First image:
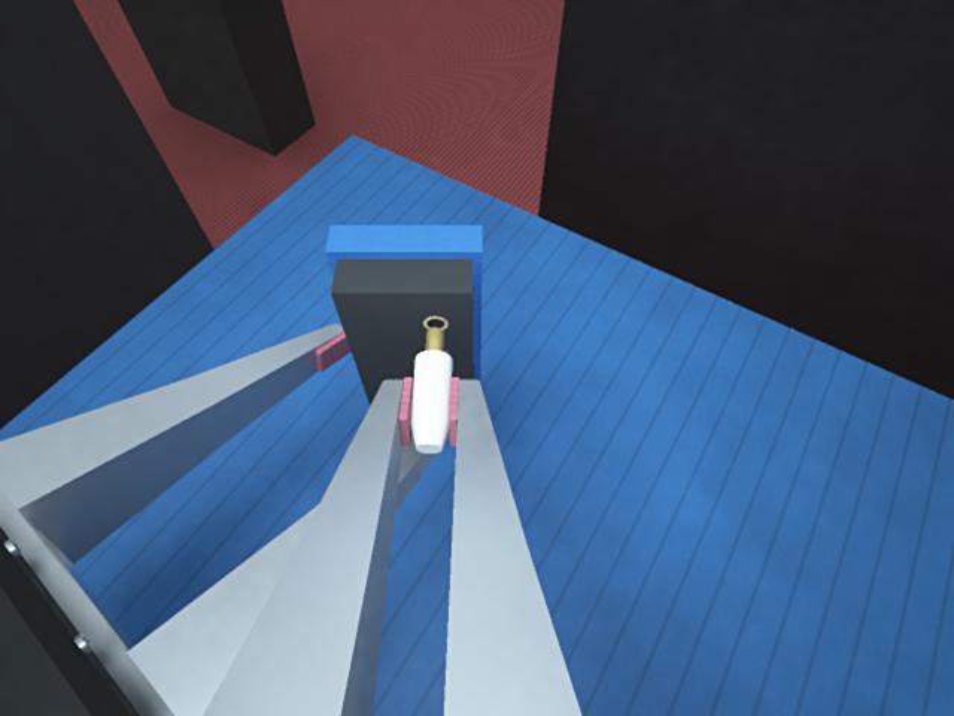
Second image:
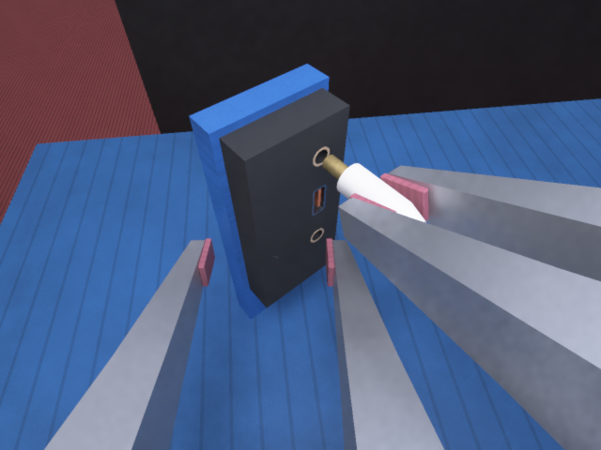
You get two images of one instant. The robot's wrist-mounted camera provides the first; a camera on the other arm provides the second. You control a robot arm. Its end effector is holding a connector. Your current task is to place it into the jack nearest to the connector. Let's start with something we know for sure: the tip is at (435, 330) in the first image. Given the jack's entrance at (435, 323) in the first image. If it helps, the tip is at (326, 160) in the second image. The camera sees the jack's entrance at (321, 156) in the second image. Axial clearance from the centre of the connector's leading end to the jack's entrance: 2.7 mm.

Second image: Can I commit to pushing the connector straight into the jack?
Yes. It's lined up and straight, so slide it straight in.
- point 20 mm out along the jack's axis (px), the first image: (433, 378)
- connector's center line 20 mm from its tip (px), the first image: (432, 386)
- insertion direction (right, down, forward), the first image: [0.00, -0.85, 0.53]
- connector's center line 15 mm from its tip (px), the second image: (358, 184)
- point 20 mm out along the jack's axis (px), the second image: (363, 189)
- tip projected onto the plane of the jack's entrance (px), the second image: (321, 156)
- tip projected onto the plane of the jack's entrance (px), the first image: (436, 323)
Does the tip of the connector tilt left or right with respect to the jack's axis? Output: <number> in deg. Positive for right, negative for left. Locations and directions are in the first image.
0.4
